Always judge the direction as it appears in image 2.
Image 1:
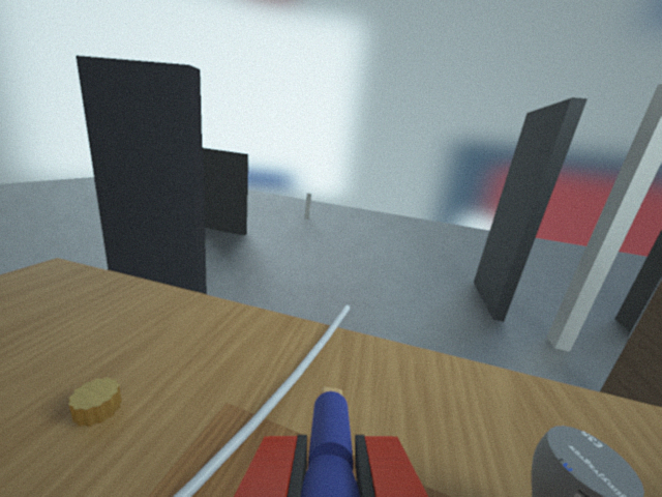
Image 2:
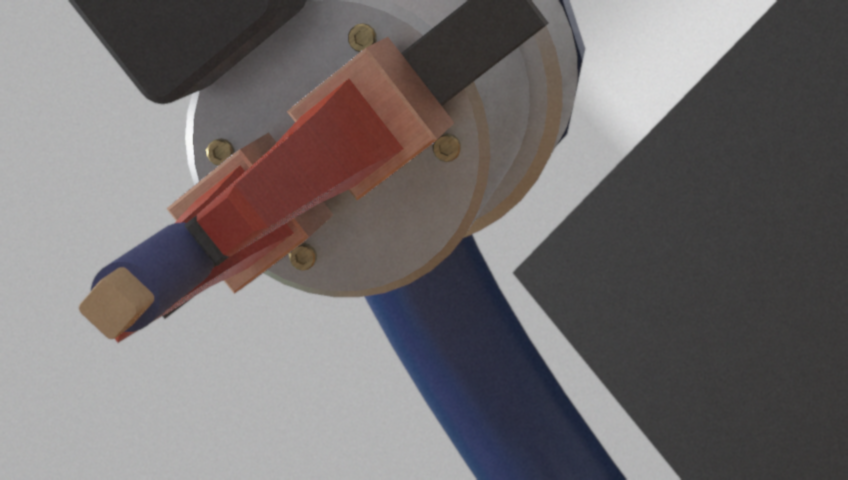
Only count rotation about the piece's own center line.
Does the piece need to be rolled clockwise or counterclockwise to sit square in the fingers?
clockwise
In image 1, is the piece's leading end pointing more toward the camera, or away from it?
away
